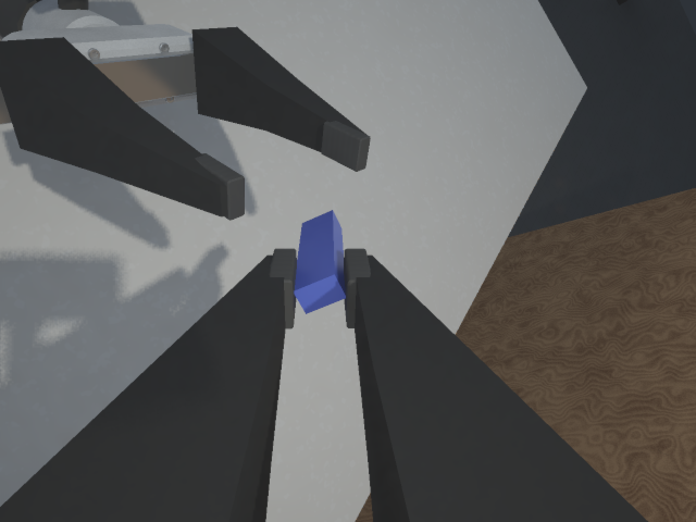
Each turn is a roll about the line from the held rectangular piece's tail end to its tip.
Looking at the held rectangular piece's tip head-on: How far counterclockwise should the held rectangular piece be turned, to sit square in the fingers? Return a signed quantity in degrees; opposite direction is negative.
26
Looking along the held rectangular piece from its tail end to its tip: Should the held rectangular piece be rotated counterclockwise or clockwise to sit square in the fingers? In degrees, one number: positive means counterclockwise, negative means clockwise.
-26
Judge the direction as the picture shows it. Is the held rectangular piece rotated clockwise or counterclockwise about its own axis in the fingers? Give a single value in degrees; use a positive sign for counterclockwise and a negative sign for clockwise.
26
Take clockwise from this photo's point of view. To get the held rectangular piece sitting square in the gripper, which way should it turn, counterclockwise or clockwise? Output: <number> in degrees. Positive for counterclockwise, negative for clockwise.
-26
